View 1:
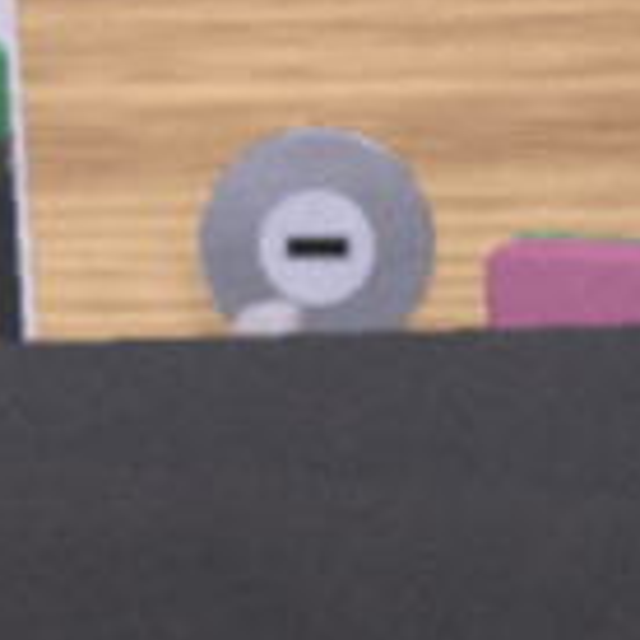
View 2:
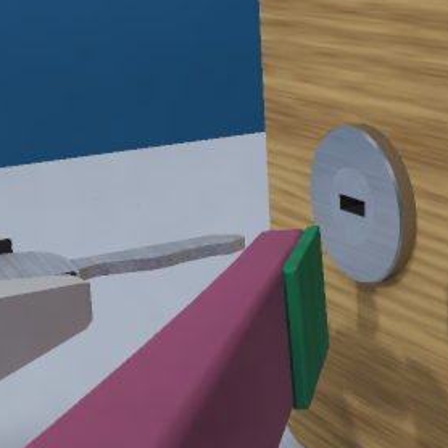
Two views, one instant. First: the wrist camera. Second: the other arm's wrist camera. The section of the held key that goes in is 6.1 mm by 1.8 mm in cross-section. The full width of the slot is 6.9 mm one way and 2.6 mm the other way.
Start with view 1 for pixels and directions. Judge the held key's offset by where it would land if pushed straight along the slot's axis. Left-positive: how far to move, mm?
-3.0 mm

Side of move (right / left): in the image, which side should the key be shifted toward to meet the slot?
Right

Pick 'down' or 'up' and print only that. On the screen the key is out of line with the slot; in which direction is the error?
down

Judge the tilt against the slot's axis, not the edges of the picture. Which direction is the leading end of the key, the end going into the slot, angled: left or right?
right
